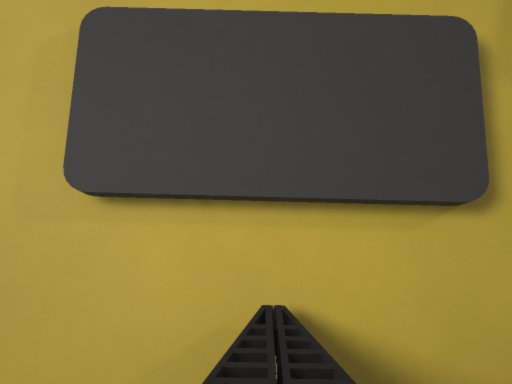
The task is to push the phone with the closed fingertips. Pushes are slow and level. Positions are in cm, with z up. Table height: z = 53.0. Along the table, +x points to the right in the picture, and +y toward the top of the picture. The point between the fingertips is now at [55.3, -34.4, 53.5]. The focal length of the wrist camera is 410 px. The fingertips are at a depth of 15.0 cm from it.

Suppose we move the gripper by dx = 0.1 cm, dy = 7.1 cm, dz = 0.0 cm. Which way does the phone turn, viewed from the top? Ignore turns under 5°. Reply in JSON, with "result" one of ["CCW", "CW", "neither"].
{"result": "neither"}
